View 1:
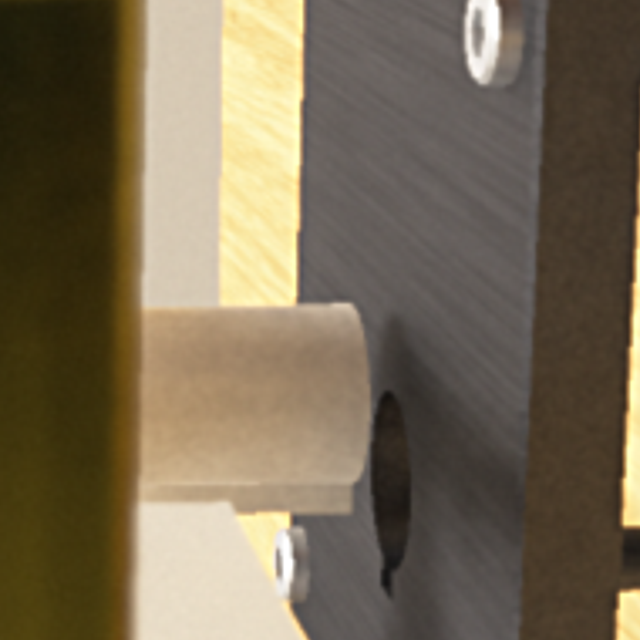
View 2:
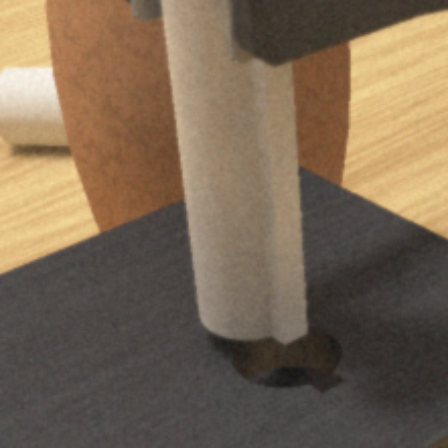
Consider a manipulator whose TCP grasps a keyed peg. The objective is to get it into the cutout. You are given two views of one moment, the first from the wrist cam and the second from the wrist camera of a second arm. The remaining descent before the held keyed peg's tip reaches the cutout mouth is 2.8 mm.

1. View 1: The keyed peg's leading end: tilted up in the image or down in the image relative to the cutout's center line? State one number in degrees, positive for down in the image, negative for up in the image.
0
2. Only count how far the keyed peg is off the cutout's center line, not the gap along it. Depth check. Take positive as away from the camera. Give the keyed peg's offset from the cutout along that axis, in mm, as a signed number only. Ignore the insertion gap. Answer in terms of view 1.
-1.9
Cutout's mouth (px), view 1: [390, 480]
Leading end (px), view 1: [350, 393]
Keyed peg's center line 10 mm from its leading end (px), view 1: [195, 395]
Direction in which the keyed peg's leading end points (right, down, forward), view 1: [1.00, -0.01, 0.02]
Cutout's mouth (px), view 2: [286, 354]
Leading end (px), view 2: [252, 309]
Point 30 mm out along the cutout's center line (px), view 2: [267, 84]
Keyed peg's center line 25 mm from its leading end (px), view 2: [233, 89]
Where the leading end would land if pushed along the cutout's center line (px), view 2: [254, 330]
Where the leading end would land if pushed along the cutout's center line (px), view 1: [393, 392]
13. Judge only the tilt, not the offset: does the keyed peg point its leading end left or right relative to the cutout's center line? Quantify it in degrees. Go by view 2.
0 degrees
